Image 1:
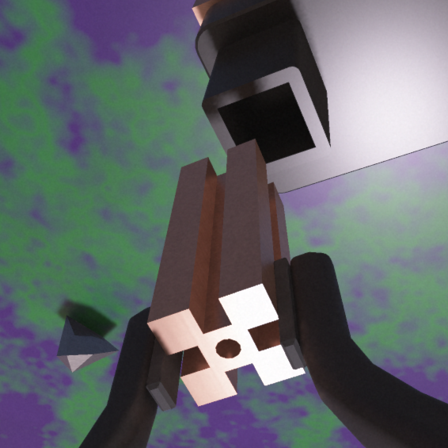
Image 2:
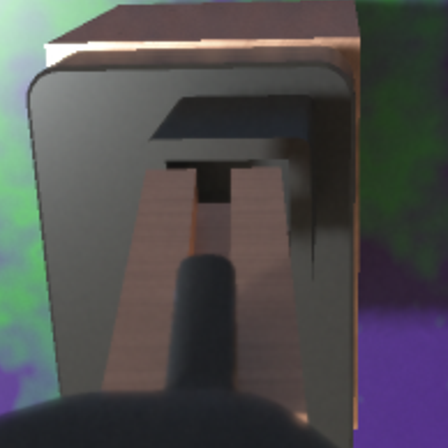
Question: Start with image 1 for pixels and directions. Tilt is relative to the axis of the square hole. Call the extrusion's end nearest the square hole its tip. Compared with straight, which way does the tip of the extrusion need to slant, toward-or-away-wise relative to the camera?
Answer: Toward the camera
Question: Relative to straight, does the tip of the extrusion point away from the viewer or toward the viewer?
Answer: away
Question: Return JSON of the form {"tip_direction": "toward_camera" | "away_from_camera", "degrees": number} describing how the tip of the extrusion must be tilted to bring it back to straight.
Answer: {"tip_direction": "toward_camera", "degrees": 8.2}
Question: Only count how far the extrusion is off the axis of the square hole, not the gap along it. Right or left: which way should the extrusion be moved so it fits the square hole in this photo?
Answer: right
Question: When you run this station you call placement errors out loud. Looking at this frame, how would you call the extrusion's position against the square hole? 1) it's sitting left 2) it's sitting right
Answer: 1
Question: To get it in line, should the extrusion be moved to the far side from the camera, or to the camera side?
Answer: To the camera side, 2.2 mm.
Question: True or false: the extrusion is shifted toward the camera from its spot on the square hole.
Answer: False
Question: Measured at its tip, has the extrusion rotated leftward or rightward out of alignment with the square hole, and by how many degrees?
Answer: Leftward, 3.8°
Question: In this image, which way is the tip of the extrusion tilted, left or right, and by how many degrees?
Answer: Left, 3.8 degrees
